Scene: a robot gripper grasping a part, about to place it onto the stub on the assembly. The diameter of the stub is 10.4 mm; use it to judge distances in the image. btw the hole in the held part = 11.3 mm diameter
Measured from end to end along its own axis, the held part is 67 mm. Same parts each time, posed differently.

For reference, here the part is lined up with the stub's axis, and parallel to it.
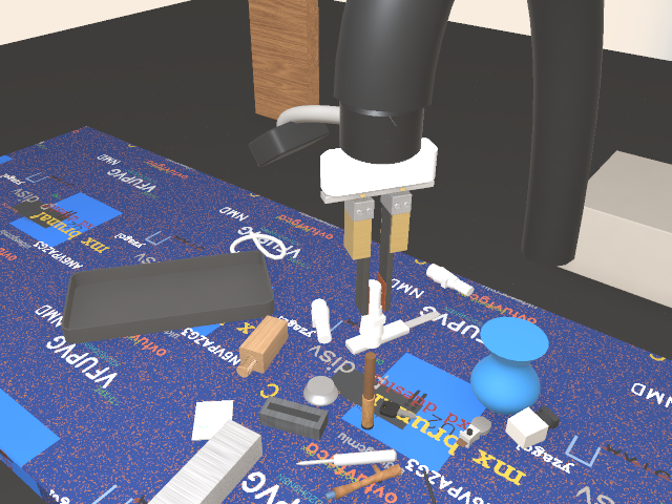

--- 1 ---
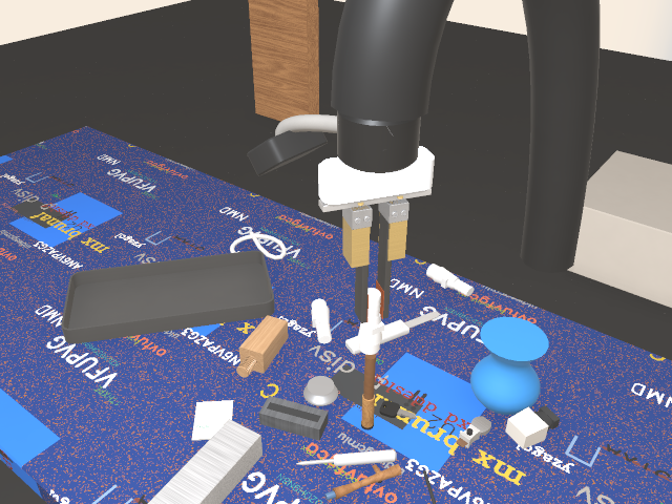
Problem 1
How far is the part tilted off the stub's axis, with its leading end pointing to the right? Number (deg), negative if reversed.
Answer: -1
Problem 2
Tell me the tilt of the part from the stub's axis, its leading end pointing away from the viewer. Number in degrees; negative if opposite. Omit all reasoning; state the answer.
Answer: 2
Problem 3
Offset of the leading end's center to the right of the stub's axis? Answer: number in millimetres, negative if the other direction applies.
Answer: -2
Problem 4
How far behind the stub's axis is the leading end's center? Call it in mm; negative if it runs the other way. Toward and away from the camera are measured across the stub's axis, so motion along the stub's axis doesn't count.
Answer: 0
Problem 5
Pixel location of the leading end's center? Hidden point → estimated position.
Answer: [369, 347]
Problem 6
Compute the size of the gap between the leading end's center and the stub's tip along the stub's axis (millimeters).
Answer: 10 mm

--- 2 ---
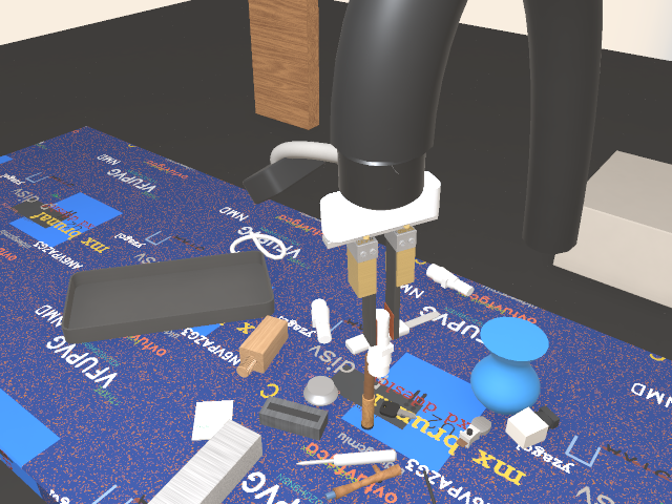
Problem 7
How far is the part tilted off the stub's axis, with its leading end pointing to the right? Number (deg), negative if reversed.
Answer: 0
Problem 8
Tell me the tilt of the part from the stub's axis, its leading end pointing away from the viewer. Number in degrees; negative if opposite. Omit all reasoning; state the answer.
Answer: 0
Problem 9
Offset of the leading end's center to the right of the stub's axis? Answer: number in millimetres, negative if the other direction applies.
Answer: 8
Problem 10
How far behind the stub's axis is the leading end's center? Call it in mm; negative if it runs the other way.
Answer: -20
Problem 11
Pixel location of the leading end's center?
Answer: [378, 370]
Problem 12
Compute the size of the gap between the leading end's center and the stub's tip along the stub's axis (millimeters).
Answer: 1 mm
